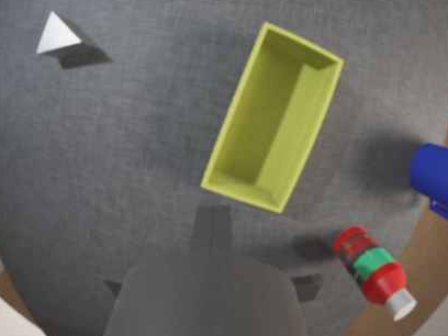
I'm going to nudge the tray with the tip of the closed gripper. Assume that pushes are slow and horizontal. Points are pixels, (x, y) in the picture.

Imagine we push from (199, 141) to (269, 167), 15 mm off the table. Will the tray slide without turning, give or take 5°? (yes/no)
no
